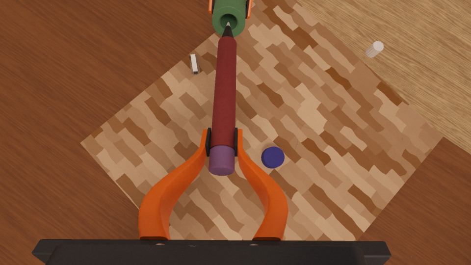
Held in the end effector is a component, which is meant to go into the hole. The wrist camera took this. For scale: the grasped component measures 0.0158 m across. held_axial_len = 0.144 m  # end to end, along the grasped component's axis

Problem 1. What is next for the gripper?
Swing the component's back end 2° towards the camera, pivoting on its leading end. Shift the component 2.7 mm away from the camera. Then slide it straight in.
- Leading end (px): (228, 22)
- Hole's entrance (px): (228, 23)
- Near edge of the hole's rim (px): (229, 14)
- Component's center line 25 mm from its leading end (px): (227, 40)
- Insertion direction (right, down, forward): [0.03, -0.84, 0.55]
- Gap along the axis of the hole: 3.7 mm
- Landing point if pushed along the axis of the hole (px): (228, 20)
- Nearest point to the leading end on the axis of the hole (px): (228, 25)
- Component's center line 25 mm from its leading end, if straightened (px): (226, 39)
